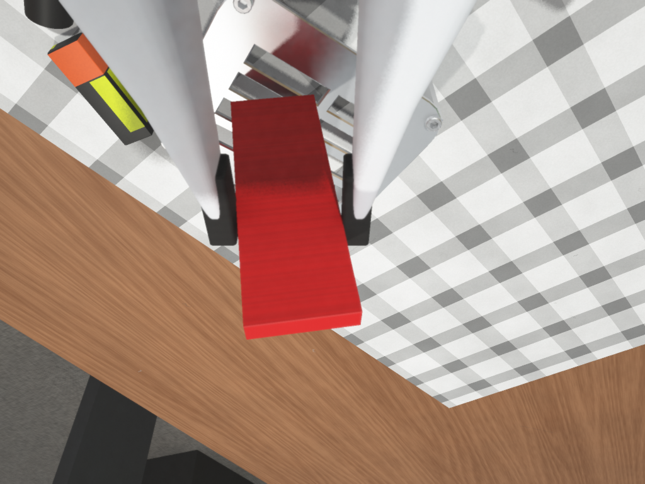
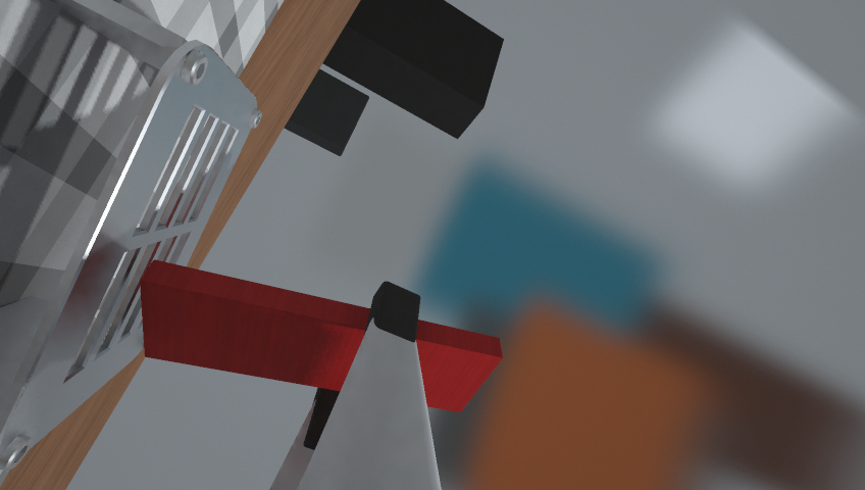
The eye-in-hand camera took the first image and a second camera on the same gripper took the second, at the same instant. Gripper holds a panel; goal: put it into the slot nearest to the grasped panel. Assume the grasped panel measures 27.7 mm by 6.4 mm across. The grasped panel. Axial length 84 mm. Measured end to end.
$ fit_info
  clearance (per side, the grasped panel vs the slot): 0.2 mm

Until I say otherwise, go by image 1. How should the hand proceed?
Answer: Swing the panel's rear end 9° left and 4° toward the camera, pivoting on its tip. Twist it 33° clockwise, as seen from its rear end. Move the panel 1 mm left and 2 mm away from the camera. Then push it straight in.
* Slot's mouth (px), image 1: (271, 101)
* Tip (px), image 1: (273, 105)
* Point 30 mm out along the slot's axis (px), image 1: (264, 154)
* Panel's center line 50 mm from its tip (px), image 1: (288, 217)
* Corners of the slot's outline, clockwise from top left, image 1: (239, 73), (310, 114), (300, 127), (229, 88)
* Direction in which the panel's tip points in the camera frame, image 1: [-0.15, -0.78, 0.61]
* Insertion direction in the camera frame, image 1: [0.00, -0.73, 0.69]
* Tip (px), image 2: (148, 310)
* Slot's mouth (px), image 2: (128, 299)
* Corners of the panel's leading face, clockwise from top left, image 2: (153, 259), (156, 336), (144, 356), (139, 279)
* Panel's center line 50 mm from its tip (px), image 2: (359, 353)
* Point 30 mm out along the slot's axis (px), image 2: (254, 345)
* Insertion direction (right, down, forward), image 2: [-0.87, -0.42, -0.26]
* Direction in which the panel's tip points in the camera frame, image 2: [-0.94, -0.26, -0.24]
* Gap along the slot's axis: 5 mm
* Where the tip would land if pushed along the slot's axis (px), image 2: (123, 301)
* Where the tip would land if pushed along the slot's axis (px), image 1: (274, 96)
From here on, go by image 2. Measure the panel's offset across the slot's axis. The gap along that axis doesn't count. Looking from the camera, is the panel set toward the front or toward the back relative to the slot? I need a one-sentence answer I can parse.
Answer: It is set toward the front.
